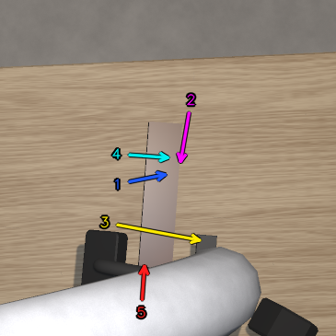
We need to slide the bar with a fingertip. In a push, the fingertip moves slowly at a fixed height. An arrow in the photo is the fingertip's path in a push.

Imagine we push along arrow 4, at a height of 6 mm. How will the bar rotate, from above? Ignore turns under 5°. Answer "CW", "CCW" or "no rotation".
CW
